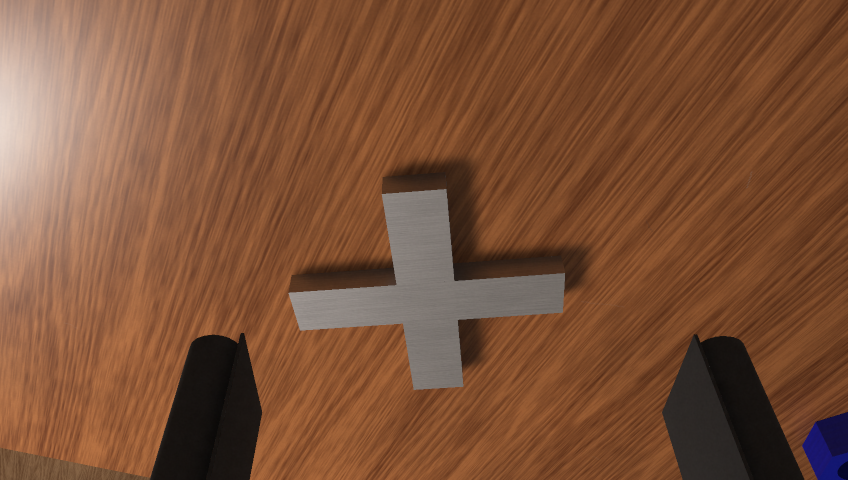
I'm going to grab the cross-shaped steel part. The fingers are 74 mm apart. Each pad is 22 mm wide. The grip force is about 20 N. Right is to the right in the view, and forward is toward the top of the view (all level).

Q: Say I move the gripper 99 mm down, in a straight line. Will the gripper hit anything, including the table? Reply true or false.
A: false
